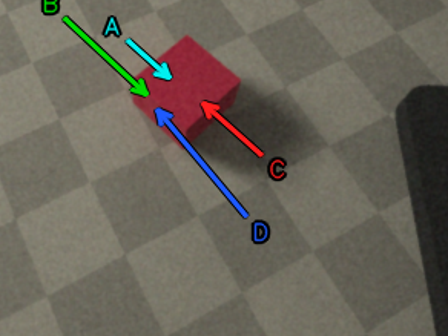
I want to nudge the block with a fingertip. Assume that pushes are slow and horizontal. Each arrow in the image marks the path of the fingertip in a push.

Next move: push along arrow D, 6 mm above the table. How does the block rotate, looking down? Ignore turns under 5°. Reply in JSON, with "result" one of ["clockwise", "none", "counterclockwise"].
{"result": "clockwise"}
